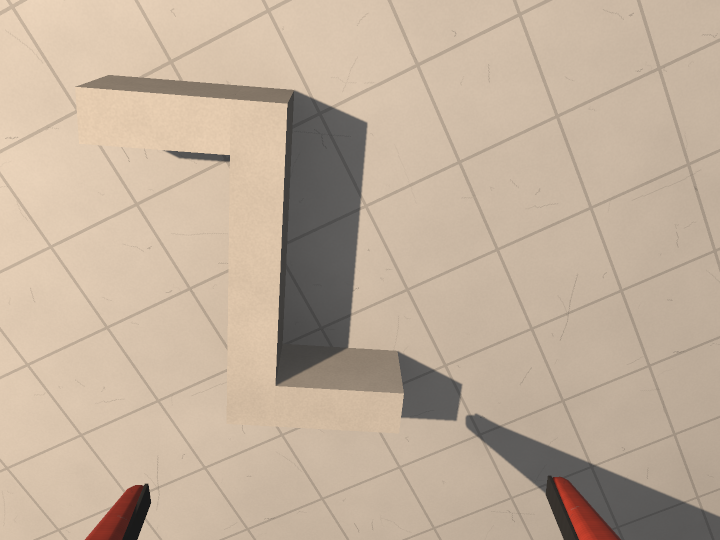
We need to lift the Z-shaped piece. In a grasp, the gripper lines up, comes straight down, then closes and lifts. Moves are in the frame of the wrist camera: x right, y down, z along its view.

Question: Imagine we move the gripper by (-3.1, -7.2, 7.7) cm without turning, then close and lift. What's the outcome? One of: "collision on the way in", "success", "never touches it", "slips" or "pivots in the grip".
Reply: success
